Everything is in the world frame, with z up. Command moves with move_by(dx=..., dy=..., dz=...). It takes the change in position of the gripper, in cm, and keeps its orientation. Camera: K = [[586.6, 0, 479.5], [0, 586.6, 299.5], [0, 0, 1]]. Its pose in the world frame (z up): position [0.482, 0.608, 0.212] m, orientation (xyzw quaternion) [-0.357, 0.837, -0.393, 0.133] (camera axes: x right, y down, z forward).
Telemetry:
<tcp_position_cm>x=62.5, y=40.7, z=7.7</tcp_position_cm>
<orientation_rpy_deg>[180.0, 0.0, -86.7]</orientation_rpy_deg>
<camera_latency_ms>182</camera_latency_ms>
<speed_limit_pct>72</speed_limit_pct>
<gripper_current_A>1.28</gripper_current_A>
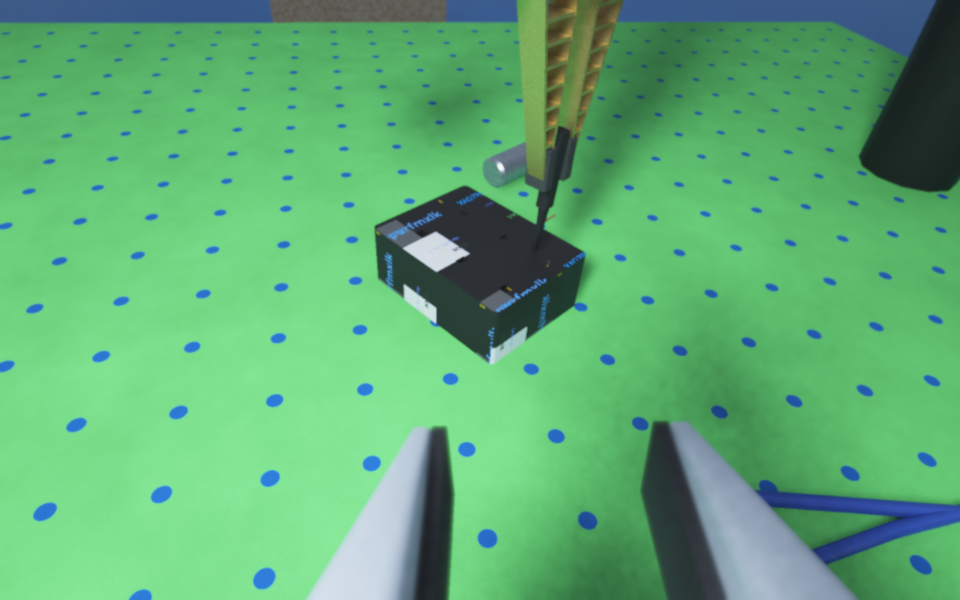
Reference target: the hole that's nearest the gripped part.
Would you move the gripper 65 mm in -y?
move_by(dx=0.0, dy=-6.5, dz=0.0)
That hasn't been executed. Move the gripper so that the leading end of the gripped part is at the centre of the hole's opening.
move_by(dx=-0.9, dy=0.1, dz=-0.2)
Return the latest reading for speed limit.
72%
